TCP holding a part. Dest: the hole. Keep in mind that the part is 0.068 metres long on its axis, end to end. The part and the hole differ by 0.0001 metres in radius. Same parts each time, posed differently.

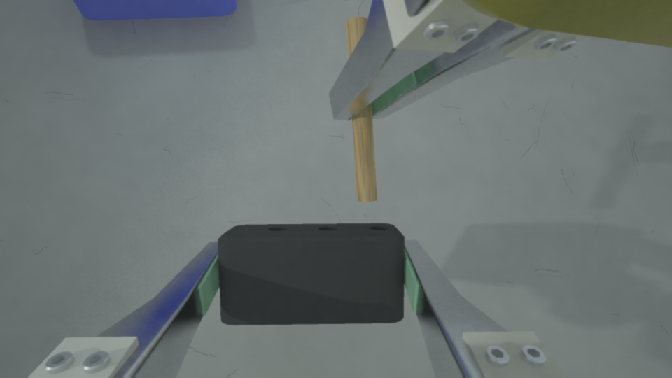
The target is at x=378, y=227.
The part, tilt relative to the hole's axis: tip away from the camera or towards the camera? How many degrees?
away, 2 degrees
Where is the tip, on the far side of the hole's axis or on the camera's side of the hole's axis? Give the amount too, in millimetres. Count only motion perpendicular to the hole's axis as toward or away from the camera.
camera's side, 1.3 mm
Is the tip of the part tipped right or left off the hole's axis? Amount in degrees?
right, 3 degrees

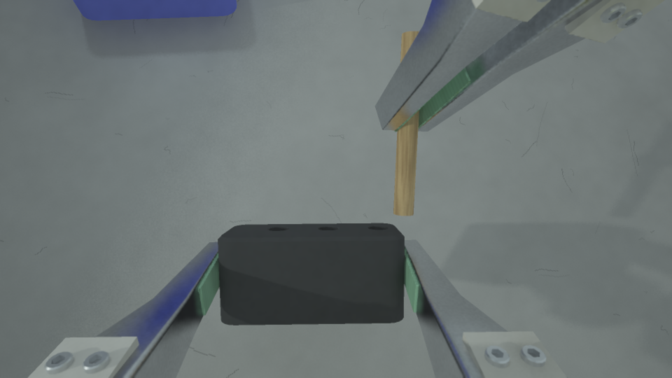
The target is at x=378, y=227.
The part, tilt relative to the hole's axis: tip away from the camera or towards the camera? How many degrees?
away, 3 degrees
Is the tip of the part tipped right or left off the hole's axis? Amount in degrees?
left, 2 degrees

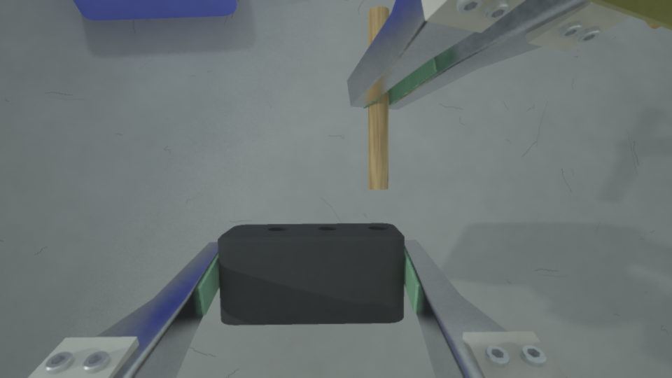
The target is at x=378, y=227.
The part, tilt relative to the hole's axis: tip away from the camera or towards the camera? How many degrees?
0 degrees
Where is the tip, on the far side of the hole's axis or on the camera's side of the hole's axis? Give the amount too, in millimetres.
0.0 mm
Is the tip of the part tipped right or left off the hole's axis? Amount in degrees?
0 degrees

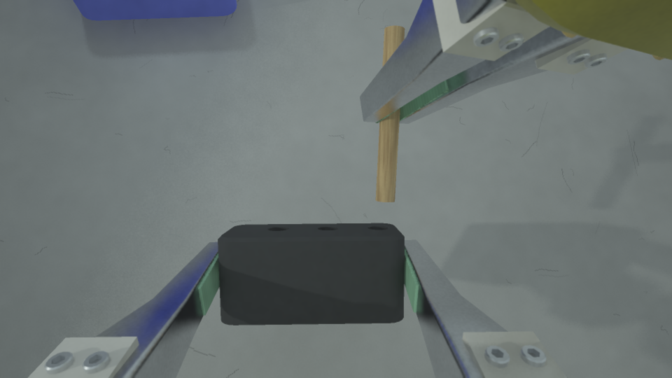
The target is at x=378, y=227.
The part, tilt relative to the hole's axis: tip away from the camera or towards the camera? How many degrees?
away, 1 degree
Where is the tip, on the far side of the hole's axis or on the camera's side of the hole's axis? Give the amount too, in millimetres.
far side, 5.3 mm
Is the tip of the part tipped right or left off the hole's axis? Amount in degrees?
left, 3 degrees

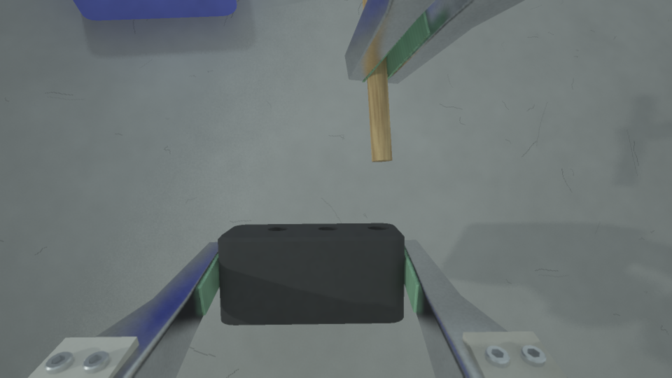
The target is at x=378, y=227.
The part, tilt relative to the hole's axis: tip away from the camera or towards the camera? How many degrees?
towards, 5 degrees
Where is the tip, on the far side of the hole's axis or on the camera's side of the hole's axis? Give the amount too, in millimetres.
camera's side, 2.0 mm
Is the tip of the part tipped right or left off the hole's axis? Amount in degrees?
right, 4 degrees

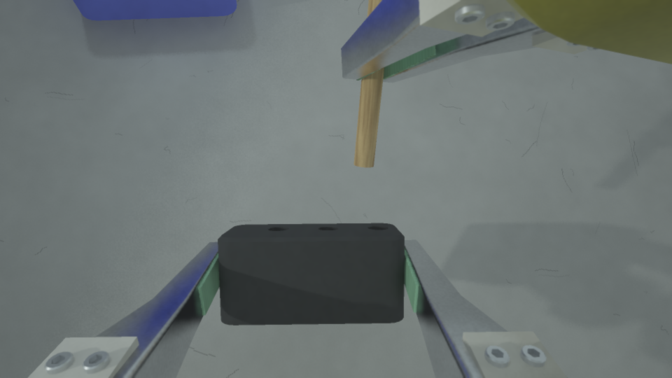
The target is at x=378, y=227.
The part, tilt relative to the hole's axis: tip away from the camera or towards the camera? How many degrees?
away, 11 degrees
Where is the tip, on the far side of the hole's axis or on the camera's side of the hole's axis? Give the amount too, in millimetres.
camera's side, 1.3 mm
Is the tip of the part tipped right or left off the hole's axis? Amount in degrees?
left, 6 degrees

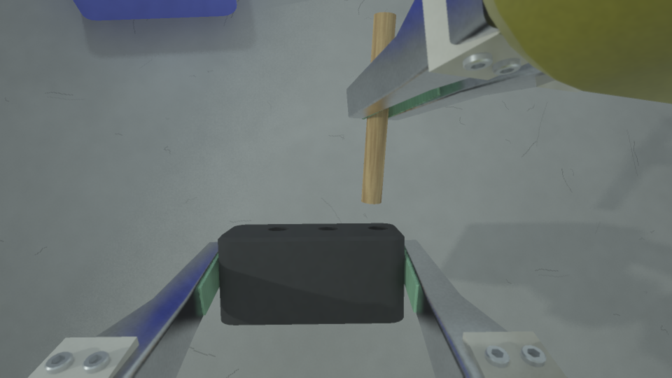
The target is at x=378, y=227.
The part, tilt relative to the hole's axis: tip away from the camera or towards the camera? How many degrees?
away, 6 degrees
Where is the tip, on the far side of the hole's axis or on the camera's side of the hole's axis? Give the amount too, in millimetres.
camera's side, 2.3 mm
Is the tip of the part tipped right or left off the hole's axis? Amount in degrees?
left, 4 degrees

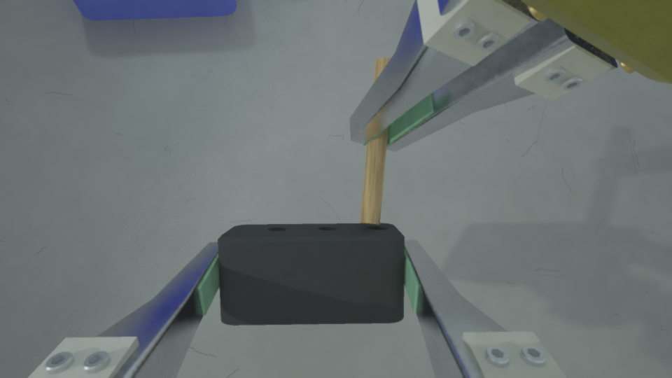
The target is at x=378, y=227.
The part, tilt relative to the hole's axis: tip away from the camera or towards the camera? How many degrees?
towards, 13 degrees
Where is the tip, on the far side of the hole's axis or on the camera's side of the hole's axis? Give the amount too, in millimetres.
camera's side, 2.2 mm
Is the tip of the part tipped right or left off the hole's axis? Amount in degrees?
left, 5 degrees
